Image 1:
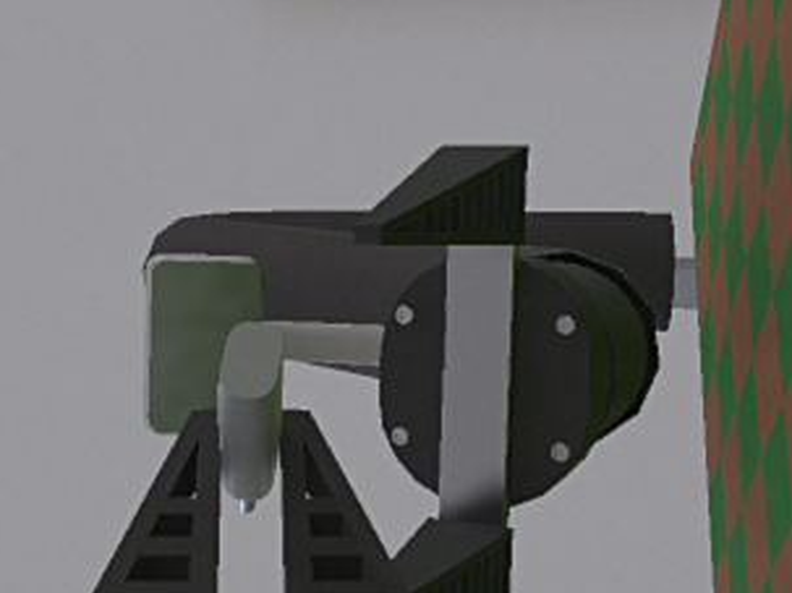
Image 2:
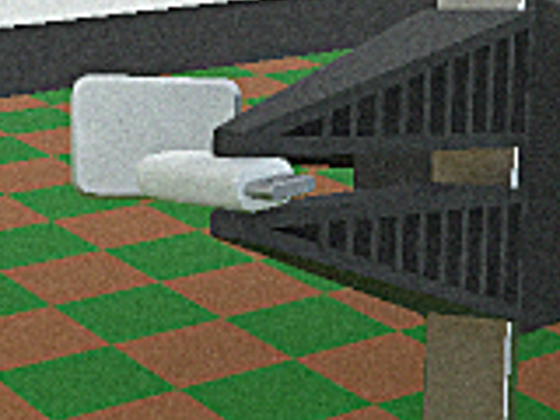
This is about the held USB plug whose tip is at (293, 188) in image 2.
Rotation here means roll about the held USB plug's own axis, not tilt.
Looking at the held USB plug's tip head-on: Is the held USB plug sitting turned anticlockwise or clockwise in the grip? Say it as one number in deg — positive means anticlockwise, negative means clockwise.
+11
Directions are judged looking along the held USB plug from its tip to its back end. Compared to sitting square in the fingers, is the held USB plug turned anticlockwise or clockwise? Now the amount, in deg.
11 deg anticlockwise
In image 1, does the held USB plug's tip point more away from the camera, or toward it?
away
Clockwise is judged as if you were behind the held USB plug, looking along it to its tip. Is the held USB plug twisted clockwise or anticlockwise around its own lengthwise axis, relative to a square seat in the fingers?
clockwise
